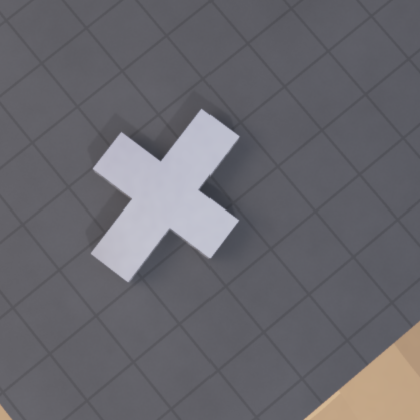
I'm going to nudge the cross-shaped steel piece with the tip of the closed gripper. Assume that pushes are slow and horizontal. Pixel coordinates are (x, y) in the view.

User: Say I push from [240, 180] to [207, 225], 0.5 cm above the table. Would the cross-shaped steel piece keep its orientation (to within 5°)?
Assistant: No

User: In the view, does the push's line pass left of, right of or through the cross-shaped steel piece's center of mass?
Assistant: Right of it

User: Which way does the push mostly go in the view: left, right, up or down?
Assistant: down
